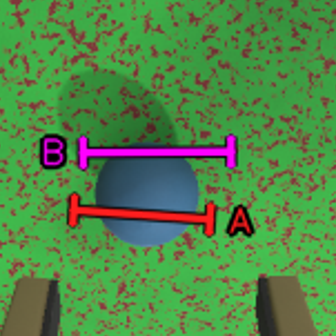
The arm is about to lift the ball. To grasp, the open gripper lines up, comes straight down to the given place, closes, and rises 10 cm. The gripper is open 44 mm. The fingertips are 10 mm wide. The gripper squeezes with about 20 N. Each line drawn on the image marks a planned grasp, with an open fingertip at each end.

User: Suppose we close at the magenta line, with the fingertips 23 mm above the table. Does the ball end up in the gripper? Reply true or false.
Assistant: false
